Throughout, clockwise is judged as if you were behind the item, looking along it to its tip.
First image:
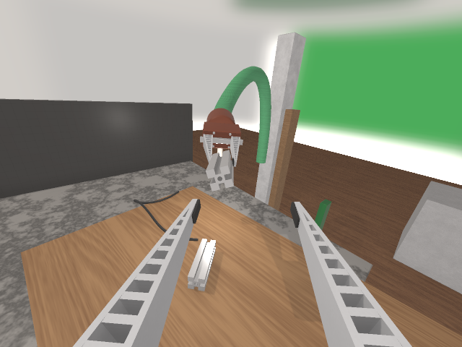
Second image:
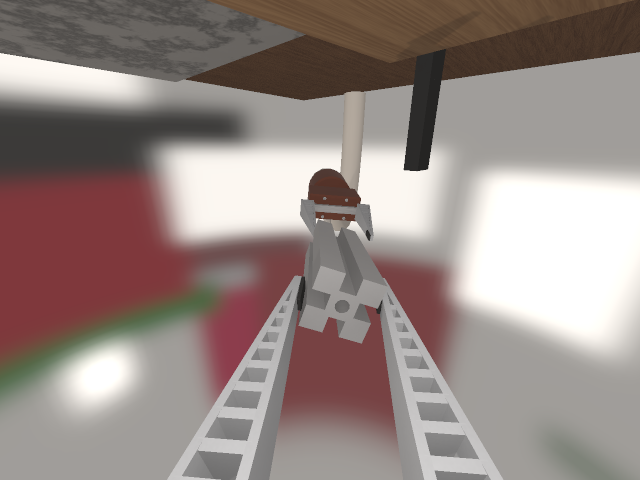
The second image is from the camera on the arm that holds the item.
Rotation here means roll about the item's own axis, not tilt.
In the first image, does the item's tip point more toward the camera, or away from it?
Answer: Toward
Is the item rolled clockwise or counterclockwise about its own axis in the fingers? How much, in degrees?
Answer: Clockwise, 19°
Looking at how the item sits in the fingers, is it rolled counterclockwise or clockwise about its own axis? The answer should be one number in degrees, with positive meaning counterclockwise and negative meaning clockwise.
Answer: -19
